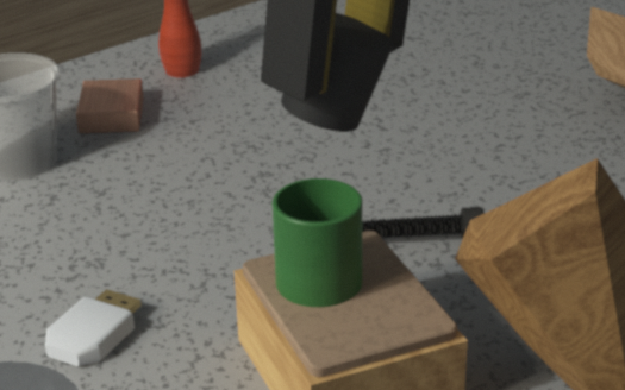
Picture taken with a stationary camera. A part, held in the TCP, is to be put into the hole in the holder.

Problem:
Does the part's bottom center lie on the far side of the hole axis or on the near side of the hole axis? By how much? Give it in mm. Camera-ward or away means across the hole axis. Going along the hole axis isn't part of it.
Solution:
near side, 9.0 mm
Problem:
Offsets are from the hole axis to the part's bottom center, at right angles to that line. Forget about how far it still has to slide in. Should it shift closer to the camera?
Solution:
No
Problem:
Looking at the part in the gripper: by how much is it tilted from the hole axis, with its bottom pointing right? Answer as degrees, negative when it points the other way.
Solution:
-19.0
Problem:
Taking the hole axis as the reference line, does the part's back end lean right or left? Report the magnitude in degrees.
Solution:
right, 19.0°
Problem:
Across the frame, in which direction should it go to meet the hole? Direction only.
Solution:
left
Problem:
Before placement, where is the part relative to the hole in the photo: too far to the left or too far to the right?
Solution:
It's too far to the right.
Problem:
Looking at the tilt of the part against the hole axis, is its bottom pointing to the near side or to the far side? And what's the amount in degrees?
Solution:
near side, 6.3°
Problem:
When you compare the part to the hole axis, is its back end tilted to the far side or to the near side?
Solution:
far side
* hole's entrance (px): (317, 200)
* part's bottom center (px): (320, 112)
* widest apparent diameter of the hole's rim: 82 px
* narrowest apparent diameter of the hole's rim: 42 px
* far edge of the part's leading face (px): (318, 98)
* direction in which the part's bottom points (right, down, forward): [-0.33, 0.84, 0.43]
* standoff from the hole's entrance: 34.0 mm
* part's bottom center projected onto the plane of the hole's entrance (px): (322, 215)
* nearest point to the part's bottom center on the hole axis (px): (315, 98)
